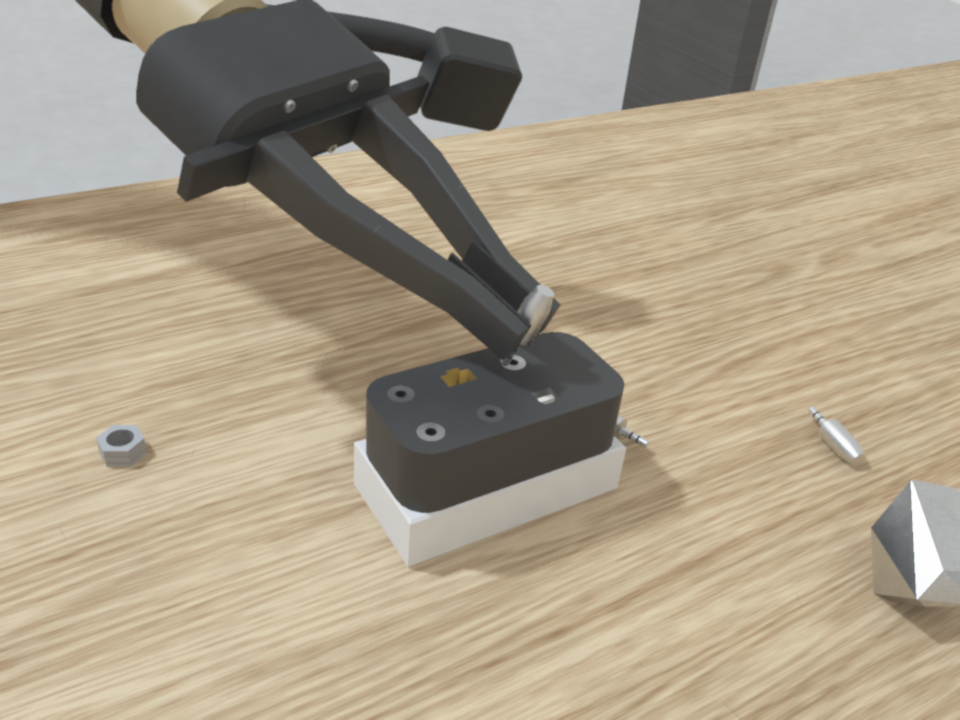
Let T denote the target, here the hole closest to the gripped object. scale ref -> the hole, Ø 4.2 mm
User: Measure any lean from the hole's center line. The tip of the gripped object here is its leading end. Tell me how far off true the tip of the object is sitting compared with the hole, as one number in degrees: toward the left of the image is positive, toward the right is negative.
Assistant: 20°
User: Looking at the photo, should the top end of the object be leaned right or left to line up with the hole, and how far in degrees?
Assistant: Left, 20°
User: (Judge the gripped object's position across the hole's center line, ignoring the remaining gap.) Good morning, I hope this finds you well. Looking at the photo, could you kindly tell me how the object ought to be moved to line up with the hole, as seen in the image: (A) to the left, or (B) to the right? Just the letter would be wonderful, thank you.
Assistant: B
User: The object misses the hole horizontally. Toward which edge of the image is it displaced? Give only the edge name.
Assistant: left
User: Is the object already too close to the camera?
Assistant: Yes
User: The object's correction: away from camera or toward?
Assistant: Away from the camera.
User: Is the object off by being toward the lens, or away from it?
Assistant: Toward the lens, 4 mm.
